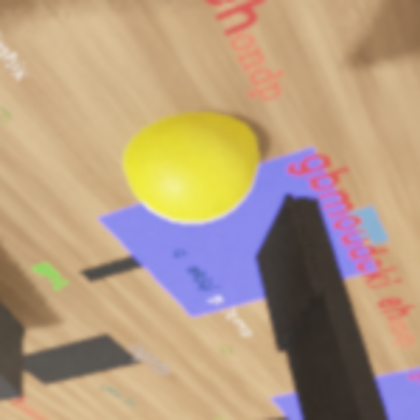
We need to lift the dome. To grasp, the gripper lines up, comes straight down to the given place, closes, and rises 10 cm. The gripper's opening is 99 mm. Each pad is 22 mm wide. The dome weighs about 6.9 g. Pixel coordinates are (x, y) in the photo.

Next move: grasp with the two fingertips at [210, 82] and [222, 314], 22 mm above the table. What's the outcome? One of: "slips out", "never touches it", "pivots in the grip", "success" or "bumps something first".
never touches it
